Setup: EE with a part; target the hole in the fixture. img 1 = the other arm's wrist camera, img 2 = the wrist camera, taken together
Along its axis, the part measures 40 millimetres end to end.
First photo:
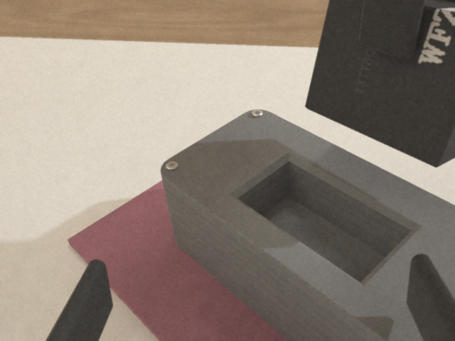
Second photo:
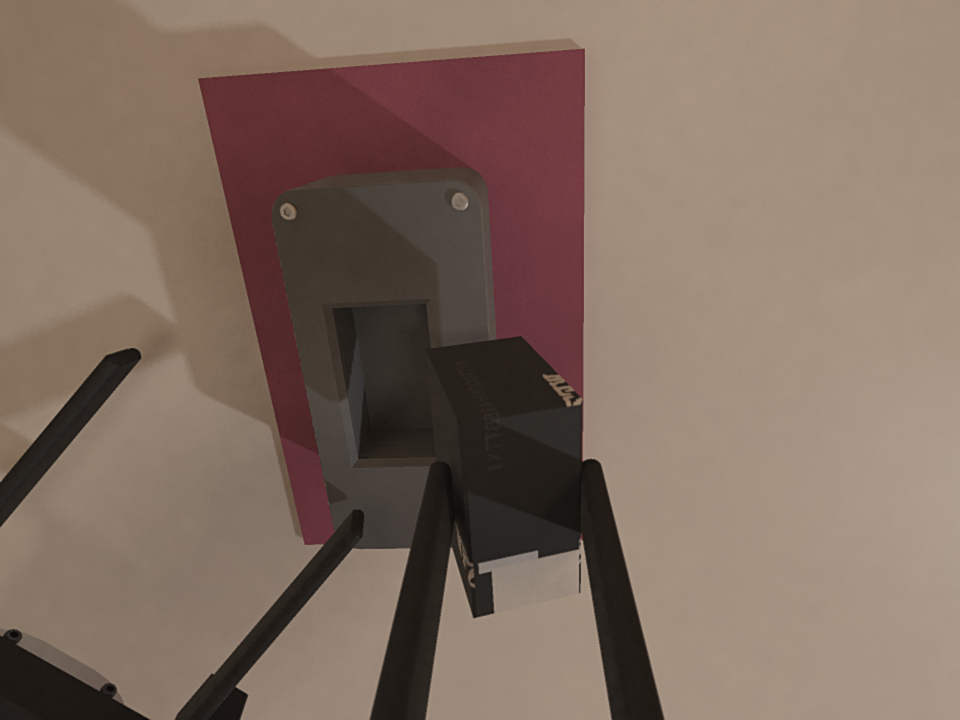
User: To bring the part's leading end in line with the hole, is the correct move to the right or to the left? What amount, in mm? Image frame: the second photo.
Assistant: 27 mm left
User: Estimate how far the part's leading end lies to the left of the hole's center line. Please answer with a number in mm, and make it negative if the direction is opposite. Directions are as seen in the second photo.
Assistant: -27
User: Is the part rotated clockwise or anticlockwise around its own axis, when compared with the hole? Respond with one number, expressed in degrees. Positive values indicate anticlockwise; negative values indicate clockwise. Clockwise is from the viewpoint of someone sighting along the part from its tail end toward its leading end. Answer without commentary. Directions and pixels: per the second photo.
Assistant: -0.6
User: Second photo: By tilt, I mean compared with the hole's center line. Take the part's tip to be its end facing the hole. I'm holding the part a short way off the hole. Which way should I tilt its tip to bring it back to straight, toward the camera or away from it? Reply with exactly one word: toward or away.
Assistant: toward
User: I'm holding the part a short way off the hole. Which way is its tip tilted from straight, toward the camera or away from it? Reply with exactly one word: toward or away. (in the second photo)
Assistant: away
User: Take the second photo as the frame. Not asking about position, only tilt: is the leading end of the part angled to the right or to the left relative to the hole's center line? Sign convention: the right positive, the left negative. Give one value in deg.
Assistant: -15.7
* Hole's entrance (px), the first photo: [320, 209]
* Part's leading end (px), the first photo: [384, 128]
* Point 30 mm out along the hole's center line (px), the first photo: [326, 135]
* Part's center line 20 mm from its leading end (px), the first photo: [403, 69]
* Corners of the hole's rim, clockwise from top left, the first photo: [236, 194], [289, 156], [412, 226], [361, 278]
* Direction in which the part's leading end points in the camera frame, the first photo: [-0.14, 0.87, 0.47]
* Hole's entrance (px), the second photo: [388, 389]
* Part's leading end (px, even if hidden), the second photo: [478, 426]
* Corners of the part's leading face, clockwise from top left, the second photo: [428, 350], [517, 338], [523, 491], [443, 507]
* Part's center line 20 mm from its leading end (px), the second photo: [499, 465]
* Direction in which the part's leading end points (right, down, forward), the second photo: [-0.24, -0.34, 0.91]
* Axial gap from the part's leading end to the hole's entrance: 19 mm
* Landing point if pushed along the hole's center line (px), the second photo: [482, 394]
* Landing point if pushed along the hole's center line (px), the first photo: [376, 171]
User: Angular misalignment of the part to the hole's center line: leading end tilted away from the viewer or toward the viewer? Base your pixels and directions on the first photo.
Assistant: Toward
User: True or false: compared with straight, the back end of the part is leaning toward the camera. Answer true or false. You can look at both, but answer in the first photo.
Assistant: false
